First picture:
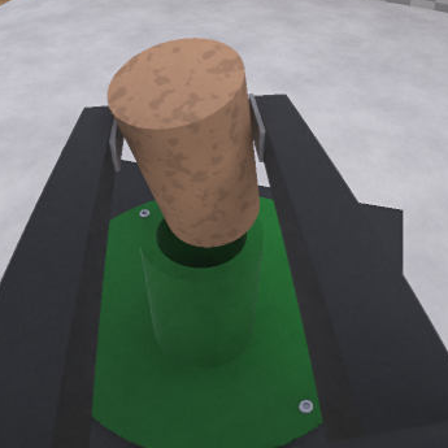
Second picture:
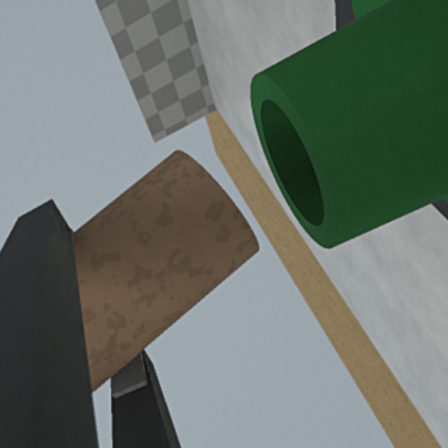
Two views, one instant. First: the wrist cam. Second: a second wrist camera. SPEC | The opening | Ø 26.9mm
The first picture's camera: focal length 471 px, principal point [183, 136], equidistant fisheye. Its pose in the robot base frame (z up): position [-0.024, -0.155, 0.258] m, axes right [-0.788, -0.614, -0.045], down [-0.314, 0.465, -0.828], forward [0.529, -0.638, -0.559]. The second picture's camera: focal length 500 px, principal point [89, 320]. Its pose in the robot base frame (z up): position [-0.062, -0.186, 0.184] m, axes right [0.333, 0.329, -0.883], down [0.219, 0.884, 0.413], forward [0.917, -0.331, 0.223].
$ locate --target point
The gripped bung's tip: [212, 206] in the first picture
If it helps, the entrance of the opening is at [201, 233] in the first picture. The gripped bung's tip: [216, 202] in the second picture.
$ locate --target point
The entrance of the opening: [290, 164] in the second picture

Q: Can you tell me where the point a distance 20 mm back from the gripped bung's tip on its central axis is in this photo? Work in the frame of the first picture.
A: [197, 156]

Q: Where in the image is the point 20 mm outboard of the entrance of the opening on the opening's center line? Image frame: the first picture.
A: [199, 181]

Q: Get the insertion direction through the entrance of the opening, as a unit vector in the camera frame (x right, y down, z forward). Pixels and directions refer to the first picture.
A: [0.05, 0.83, 0.56]

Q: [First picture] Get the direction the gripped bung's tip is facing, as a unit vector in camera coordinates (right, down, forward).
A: [0.22, 0.69, 0.69]

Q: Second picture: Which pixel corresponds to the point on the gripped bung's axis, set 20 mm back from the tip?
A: [135, 269]

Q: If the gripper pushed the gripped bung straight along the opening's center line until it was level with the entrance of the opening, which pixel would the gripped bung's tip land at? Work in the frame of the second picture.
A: [299, 160]

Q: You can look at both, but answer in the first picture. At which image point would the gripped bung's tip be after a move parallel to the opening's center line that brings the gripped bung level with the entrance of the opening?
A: [212, 248]

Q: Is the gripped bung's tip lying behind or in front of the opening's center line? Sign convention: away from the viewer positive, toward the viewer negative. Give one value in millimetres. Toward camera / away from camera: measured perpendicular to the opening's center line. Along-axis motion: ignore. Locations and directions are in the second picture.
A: -6.9

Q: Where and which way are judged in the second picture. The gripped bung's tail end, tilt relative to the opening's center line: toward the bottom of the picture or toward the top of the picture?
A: down

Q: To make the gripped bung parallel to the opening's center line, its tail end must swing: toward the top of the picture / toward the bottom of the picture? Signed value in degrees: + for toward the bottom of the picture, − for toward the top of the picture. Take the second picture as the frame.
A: -14

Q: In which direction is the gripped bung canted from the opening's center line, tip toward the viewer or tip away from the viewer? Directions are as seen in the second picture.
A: away
